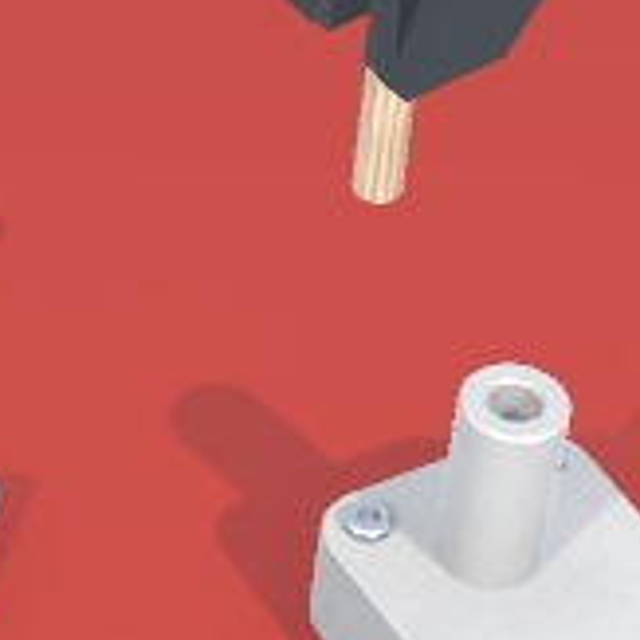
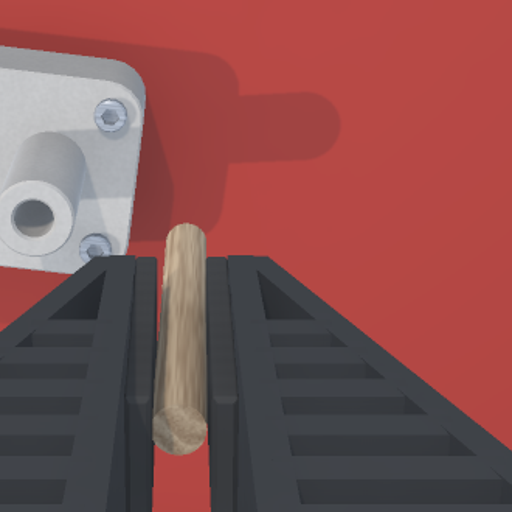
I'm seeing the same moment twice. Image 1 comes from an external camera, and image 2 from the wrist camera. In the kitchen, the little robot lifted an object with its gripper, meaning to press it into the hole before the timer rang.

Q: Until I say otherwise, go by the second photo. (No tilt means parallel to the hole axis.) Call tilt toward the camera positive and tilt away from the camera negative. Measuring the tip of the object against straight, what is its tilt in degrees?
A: -1.7°
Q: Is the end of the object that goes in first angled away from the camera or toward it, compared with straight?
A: away
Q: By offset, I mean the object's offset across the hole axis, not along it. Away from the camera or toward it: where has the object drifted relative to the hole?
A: Toward it
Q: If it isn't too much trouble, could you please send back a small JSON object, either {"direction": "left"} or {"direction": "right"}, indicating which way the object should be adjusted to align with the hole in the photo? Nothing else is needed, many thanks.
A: {"direction": "left"}
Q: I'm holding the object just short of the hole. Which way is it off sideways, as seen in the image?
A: Right.
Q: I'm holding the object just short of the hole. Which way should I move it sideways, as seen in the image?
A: Left.
